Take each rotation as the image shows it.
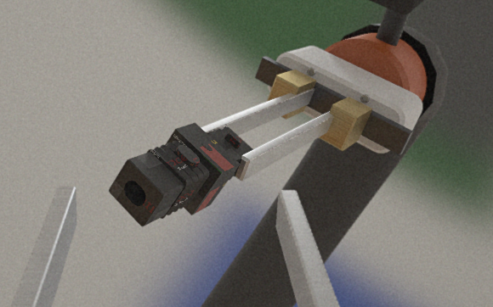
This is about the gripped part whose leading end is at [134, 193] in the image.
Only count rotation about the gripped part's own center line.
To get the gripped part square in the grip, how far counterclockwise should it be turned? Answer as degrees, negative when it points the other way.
12.4
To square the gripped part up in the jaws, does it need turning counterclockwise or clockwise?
counterclockwise
